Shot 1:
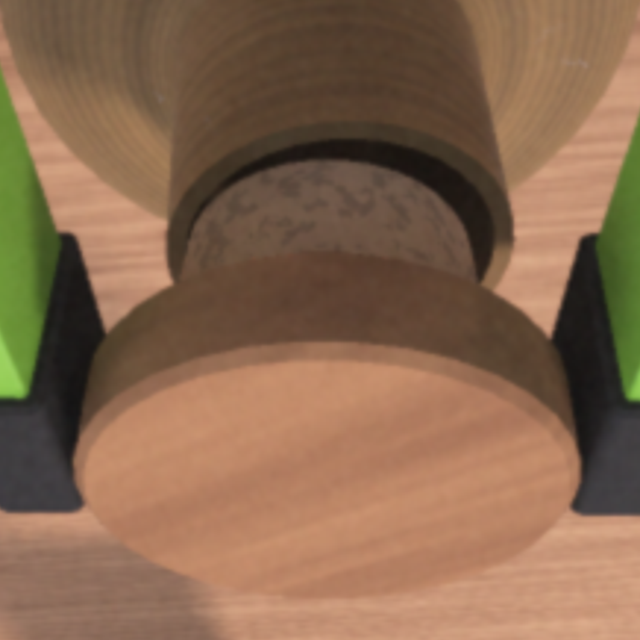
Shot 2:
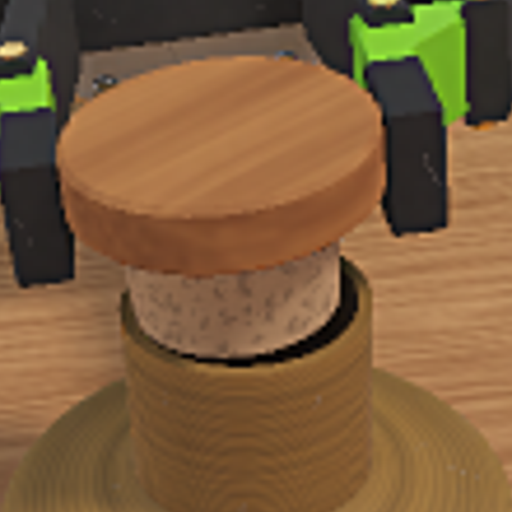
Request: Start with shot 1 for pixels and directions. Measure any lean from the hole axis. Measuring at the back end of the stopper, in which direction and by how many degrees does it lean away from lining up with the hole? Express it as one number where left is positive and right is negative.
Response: +3.2°
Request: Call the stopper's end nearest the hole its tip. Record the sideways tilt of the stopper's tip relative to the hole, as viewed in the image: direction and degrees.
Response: Right, 3.2°
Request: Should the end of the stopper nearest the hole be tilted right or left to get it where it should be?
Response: left
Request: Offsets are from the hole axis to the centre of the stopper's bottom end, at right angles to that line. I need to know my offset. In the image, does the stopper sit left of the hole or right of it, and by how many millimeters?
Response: Left of it, 1.3 mm
